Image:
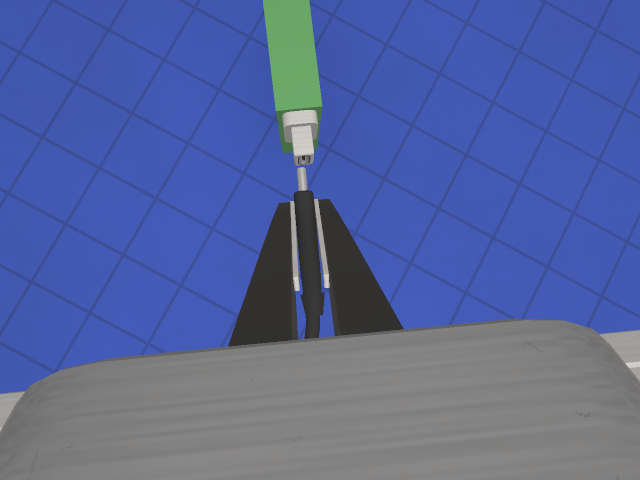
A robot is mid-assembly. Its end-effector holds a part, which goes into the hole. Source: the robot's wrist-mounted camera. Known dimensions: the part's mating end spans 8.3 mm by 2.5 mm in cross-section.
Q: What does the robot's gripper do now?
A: Move the part 1.1 mm right and 1.3 mm farther from the camera. Then slide it straight in.
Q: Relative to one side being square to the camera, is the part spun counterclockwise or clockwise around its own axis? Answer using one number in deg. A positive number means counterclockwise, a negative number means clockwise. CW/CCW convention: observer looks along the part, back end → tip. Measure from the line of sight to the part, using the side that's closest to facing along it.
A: 0
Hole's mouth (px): [304, 160]
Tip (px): [301, 170]
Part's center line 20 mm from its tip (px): [307, 239]
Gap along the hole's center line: 3.3 mm
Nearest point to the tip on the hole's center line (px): [305, 171]
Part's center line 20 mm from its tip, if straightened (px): [309, 239]
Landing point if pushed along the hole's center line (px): [300, 159]
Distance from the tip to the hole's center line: 1.7 mm
